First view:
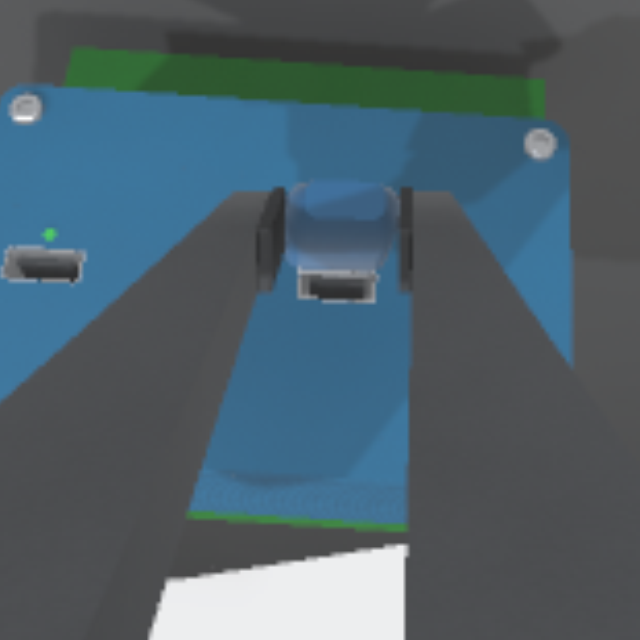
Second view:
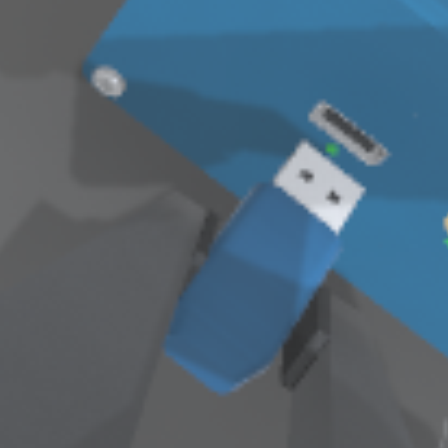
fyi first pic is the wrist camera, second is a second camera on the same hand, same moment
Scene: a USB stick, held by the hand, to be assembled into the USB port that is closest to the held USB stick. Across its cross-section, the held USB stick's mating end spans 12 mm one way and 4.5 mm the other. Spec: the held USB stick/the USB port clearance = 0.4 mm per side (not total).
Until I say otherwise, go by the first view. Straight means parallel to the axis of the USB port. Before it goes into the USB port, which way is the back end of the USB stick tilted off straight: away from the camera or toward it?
The back end is tilted 10° toward the camera.

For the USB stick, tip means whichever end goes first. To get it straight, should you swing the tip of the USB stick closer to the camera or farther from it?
closer

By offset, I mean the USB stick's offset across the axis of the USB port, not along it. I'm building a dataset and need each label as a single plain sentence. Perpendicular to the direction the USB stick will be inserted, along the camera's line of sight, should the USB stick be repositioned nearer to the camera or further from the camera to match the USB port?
It should be repositioned nearer to the camera.

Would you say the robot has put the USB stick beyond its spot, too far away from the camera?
Yes

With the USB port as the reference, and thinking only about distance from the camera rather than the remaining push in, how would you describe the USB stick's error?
Further from the camera than the target

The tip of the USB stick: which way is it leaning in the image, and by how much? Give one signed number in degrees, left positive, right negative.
3°

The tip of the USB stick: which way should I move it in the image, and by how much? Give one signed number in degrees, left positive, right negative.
-3°
